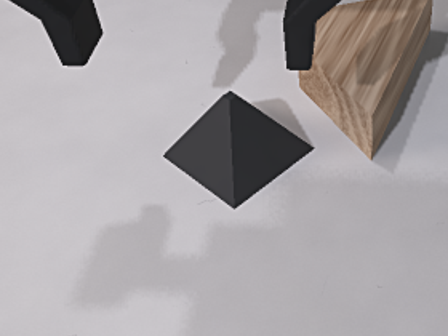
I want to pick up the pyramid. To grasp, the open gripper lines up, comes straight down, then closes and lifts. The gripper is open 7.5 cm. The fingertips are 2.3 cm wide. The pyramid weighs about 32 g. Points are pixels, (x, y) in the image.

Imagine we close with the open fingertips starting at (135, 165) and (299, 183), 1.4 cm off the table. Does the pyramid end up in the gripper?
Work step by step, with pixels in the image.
Way in: clear.
The fingers overlap it by 0.6 cm from their tips.
They meet a corner or a slope.
That's too steep for friction to hold.
Answer: No
